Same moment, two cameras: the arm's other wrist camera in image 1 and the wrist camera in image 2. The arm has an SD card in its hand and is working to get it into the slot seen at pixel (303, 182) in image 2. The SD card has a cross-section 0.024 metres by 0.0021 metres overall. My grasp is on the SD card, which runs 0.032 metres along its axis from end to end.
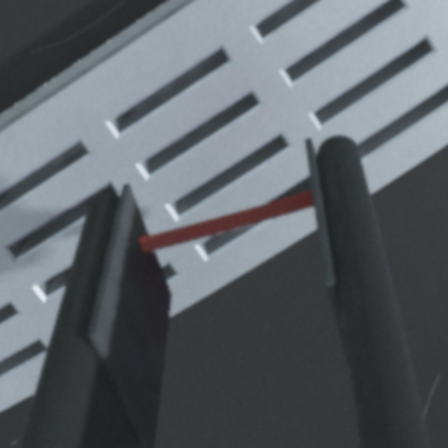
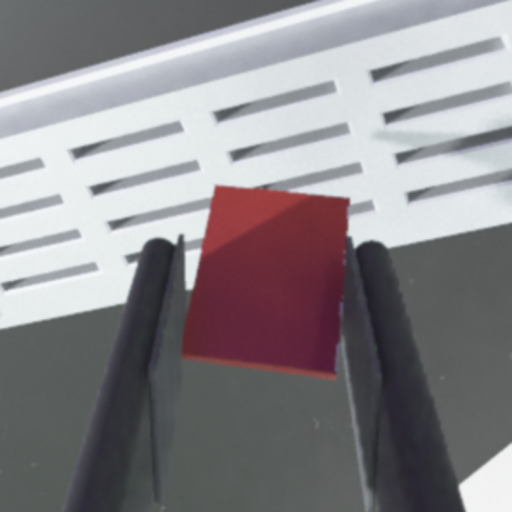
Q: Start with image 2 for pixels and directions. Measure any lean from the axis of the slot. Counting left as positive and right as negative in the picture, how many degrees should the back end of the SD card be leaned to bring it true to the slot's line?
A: -4.7°
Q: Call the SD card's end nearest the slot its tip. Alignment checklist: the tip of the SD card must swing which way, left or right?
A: left
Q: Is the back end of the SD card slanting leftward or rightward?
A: It slants leftward.
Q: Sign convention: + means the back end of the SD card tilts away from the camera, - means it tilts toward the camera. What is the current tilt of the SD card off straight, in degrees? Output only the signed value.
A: +19.9
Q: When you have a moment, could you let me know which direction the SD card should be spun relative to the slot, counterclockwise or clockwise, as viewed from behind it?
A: Counterclockwise
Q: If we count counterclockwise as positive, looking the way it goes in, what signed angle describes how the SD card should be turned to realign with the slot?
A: 18.0°
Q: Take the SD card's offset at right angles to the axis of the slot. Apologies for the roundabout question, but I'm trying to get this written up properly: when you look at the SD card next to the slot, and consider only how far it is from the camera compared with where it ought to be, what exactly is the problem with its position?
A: It's too close to the camera
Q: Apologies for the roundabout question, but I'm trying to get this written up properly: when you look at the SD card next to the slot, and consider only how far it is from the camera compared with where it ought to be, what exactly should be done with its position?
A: Move it farther from the camera
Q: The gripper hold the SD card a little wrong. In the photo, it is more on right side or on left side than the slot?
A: Left side
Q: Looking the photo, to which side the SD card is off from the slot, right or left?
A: Left
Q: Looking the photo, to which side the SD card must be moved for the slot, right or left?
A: Right
